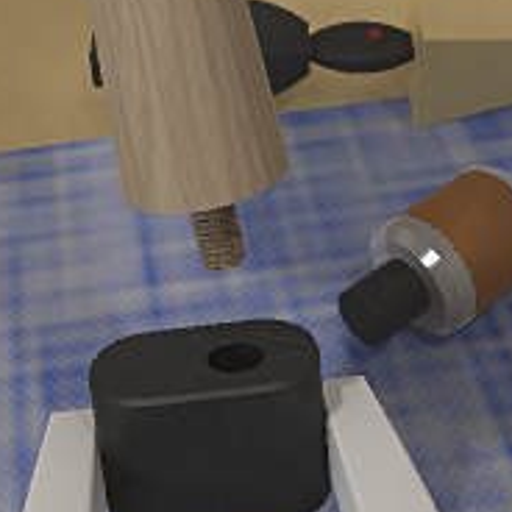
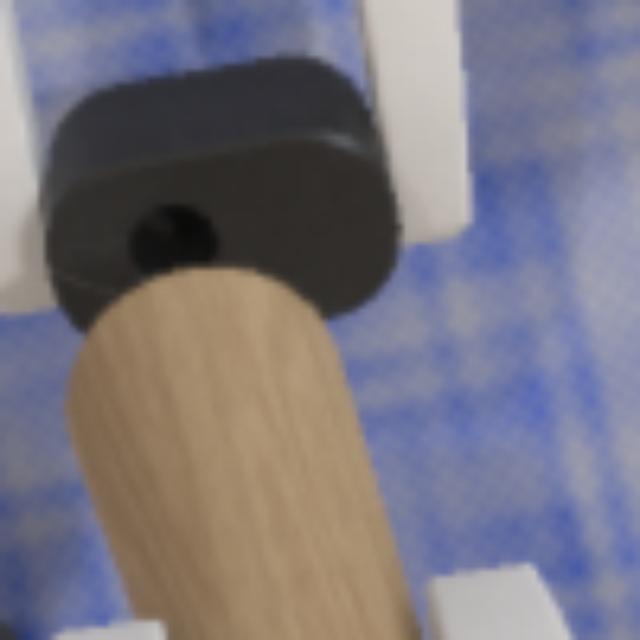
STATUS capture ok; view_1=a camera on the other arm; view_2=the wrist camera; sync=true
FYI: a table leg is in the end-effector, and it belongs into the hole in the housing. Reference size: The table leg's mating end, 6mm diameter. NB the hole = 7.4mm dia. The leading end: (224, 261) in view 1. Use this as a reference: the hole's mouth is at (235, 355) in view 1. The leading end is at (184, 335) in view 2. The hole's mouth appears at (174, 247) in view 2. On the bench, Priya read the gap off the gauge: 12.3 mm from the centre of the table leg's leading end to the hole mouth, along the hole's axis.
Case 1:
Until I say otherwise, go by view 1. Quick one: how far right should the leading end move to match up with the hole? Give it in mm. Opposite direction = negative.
0

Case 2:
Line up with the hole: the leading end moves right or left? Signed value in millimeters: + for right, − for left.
0

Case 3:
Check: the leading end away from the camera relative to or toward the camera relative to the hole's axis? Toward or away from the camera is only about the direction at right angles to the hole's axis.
away

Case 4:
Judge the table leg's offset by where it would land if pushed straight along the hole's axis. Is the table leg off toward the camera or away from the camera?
away from the camera
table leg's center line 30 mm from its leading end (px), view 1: (175, 41)
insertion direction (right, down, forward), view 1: [0.11, 0.94, 0.31]
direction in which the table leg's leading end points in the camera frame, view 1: [0.21, 0.93, 0.31]
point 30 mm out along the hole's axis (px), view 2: (187, 406)
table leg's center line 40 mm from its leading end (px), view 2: (265, 579)
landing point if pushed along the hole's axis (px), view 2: (179, 274)
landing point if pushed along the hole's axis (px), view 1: (233, 345)
